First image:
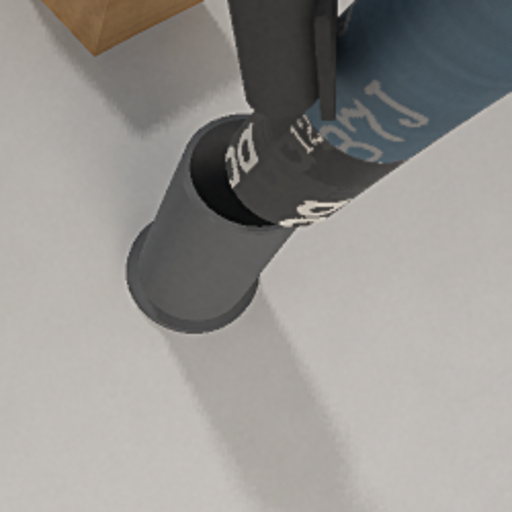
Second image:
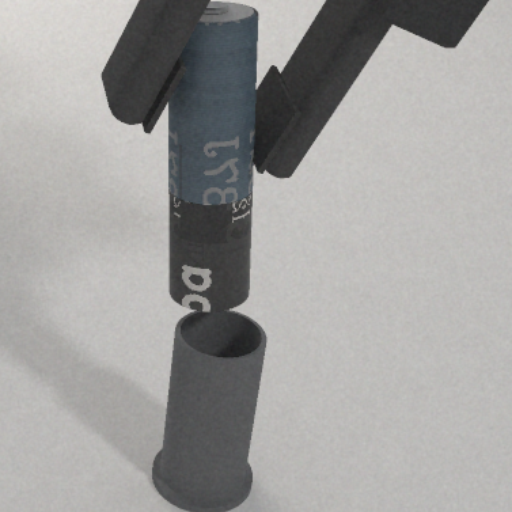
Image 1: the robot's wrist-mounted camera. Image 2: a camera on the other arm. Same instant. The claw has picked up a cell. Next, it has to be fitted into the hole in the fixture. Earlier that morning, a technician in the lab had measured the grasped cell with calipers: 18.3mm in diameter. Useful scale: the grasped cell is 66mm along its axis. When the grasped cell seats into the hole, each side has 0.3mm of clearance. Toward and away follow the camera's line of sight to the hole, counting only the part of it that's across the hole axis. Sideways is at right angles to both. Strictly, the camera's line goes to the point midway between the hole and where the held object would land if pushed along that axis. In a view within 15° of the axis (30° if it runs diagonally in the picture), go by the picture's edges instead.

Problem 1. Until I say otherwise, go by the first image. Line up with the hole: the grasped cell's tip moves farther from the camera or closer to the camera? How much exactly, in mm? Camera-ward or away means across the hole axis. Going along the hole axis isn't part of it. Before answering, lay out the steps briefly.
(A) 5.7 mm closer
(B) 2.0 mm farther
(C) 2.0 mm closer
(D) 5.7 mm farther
The first image: leading end at (288, 168), hole at (252, 171)
The second image: leading end at (209, 292), hole at (221, 333)
Let g be the gap along the axis, d the offset away from the first image's camera, and s the offset to the right in the first image
s ≈ 4.1 mm
In the first image it looks 2.7 mm out along the axis: 0.51 g + 0.86 d - 0.02 s = 2.7
In the second image it looks 8.7 mm out along the axis: 0.82 g - 0.56 d + 0.06 s = 8.7
Solving: g = 8.9 mm, d = -2.0 mm
Answer: B
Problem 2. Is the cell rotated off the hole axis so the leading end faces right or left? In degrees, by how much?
6° left
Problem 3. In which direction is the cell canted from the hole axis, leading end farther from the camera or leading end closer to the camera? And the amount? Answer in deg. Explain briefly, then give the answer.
If it were straight, the cell would be seen about 32° from end-on
It's seen about 30° from end-on
Its tail end leans 32 - 30 = 2° closer to the camera, so its leading end points farther from the camera
Answer: 2° farther
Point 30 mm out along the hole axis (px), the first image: (318, 70)
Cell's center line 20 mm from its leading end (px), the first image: (348, 114)
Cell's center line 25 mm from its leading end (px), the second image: (210, 192)
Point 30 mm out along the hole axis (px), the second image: (236, 219)
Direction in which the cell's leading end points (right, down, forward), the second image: [0.02, 0.90, 0.44]
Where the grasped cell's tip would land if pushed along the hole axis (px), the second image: (205, 324)
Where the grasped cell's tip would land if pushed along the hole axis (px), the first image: (270, 194)
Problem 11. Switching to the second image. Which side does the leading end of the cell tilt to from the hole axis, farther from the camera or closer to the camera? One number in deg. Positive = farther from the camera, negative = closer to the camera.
-3
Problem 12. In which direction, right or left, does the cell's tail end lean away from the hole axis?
Left
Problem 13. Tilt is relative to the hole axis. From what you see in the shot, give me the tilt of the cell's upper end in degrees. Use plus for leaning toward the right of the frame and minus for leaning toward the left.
-5°
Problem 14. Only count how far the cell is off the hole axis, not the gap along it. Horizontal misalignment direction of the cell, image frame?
left
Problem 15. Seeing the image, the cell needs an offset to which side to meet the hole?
The right
